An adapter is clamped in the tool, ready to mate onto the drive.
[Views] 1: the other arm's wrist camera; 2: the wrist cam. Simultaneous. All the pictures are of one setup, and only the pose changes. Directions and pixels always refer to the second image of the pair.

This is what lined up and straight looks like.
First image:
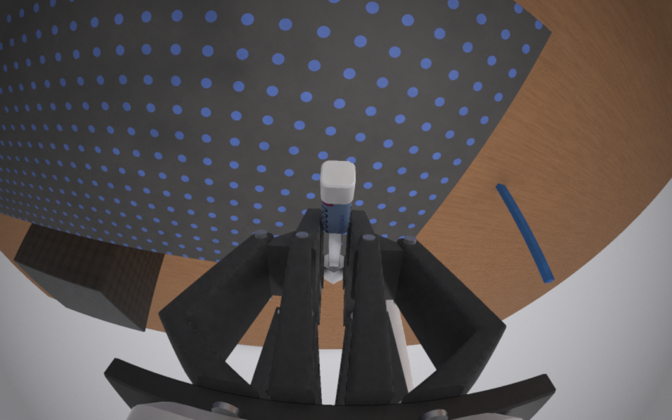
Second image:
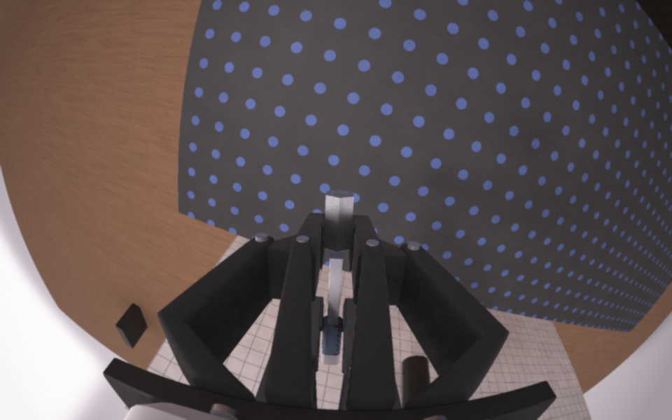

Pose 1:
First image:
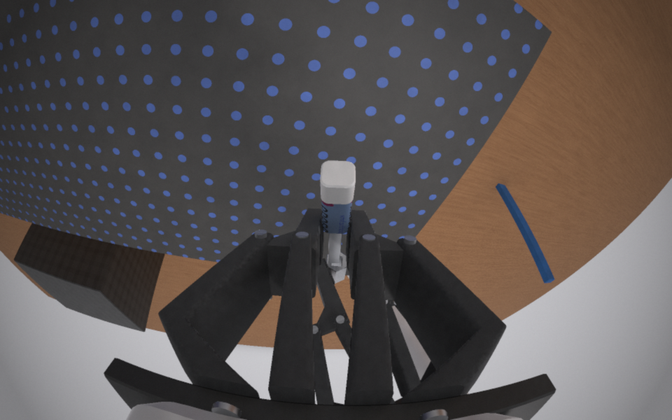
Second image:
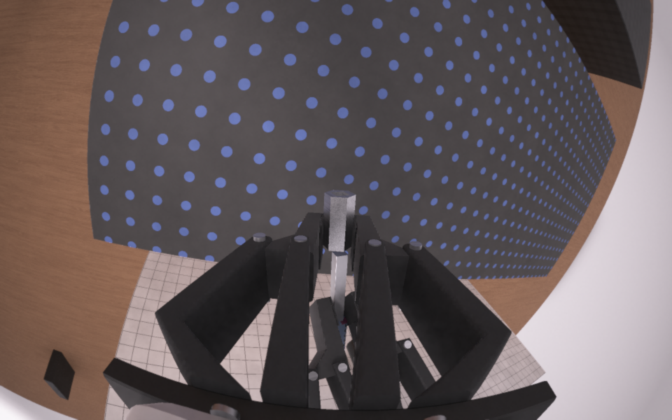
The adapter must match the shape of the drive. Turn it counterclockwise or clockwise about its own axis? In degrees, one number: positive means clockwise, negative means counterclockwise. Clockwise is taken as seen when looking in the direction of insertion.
3
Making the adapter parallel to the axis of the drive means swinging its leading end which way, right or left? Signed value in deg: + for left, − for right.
0
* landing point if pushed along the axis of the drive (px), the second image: (336, 253)

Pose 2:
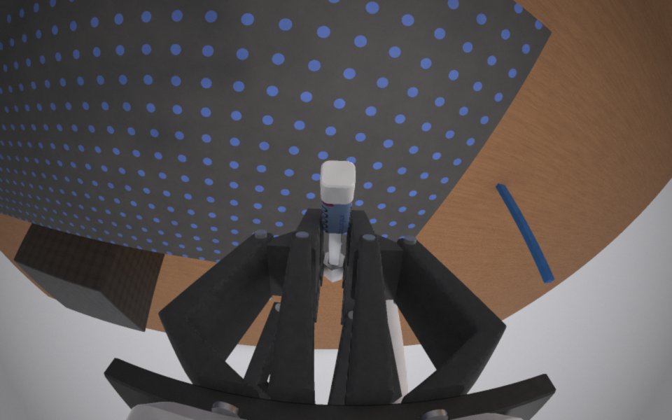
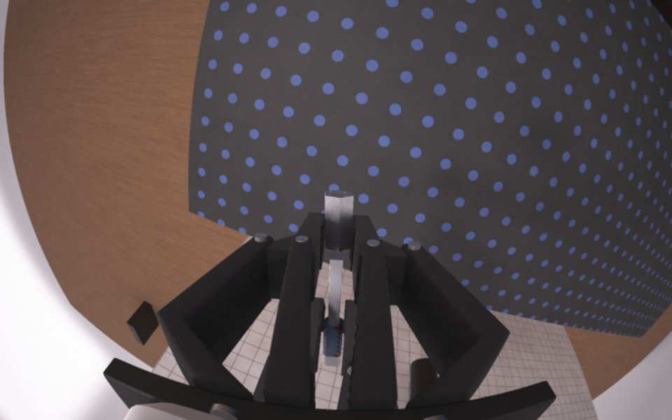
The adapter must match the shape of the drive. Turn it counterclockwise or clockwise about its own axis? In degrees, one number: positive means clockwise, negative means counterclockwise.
8
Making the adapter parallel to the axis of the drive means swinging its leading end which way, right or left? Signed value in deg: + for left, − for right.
1
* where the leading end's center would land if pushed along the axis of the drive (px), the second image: (337, 255)

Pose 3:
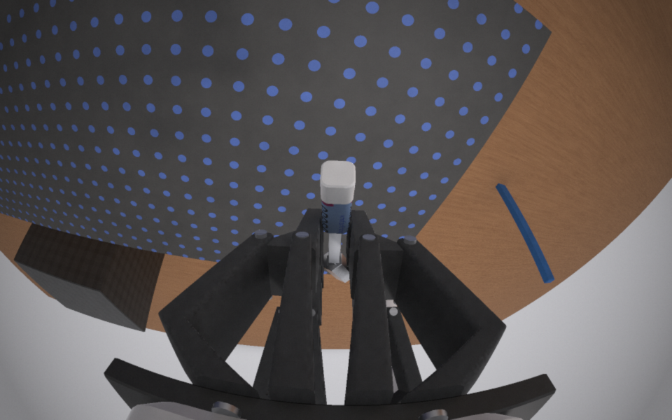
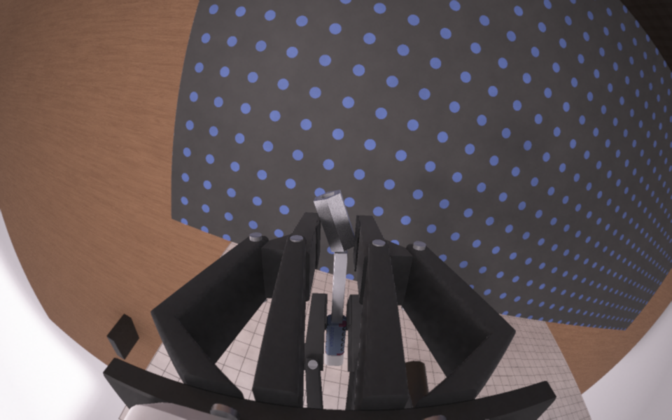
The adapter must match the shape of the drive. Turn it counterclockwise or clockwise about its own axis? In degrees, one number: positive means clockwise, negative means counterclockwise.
-2
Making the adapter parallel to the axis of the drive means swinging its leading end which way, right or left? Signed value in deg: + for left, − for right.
20
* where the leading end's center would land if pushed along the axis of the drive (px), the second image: (343, 251)

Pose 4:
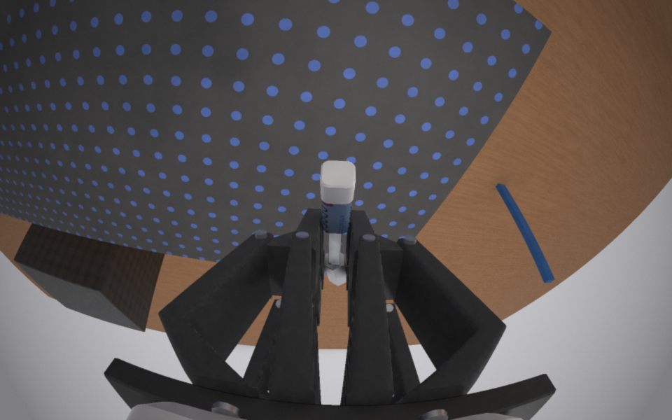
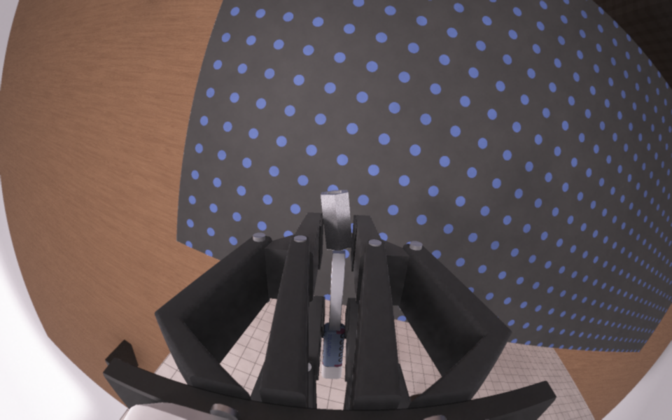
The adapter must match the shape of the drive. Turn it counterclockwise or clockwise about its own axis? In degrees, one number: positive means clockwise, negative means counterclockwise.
2
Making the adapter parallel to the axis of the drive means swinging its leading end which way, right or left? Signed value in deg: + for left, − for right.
8
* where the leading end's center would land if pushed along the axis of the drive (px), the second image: (339, 251)

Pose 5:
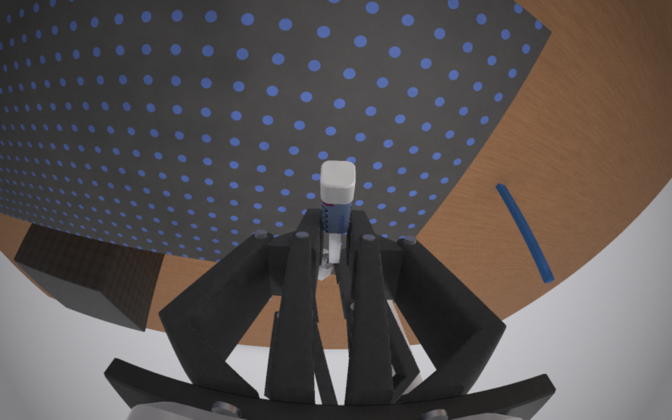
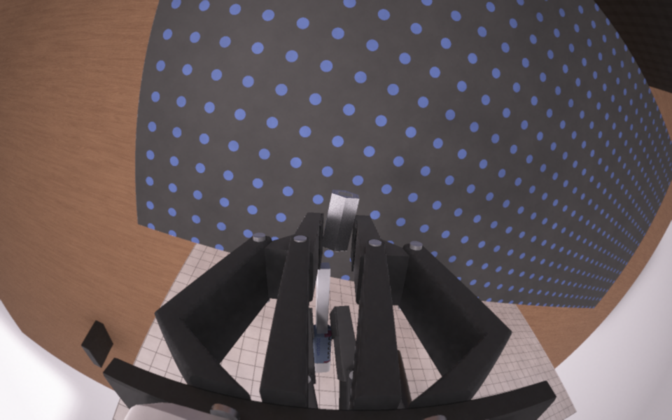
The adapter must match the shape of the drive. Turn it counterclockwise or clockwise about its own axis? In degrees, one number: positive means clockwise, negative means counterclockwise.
-10
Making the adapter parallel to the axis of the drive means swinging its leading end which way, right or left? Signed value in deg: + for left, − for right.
-8
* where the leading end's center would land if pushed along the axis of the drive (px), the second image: (333, 262)
